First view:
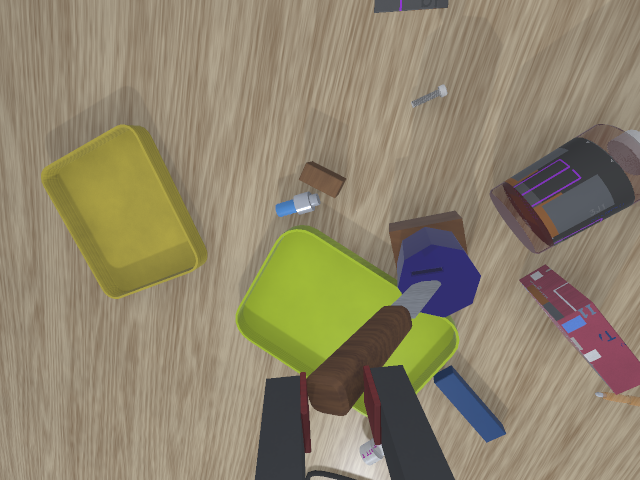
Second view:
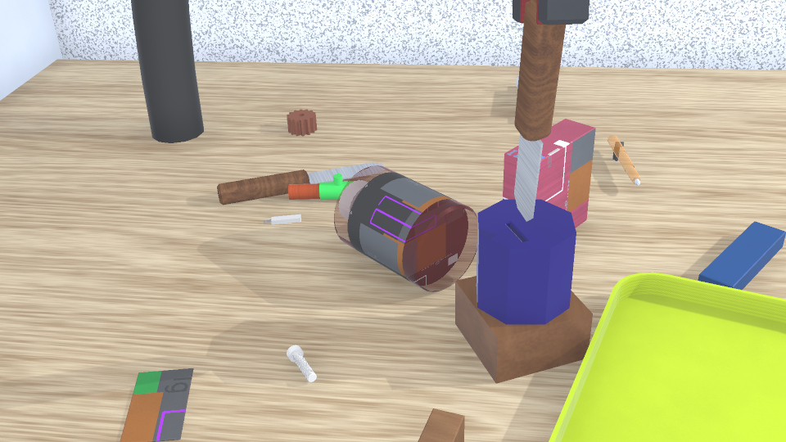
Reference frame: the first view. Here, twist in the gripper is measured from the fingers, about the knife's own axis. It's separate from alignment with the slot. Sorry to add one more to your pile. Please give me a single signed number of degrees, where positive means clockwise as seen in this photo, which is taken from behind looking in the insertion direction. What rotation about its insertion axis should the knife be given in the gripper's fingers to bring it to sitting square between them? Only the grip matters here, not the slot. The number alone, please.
10.6
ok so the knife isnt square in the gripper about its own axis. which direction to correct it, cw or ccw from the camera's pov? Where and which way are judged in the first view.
cw
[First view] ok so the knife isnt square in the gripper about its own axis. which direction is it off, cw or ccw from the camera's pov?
ccw
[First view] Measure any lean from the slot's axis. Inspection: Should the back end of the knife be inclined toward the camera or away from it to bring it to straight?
The back end should be inclined 9.4° away from the camera.
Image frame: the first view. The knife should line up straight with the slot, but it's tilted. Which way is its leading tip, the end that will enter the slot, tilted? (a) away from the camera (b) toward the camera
a
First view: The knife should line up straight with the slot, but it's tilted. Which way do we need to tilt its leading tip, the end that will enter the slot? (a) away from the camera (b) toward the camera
b
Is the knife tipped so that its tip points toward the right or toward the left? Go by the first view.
Its tip points toward the right.
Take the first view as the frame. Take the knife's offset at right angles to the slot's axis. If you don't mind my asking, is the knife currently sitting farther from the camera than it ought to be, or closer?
farther
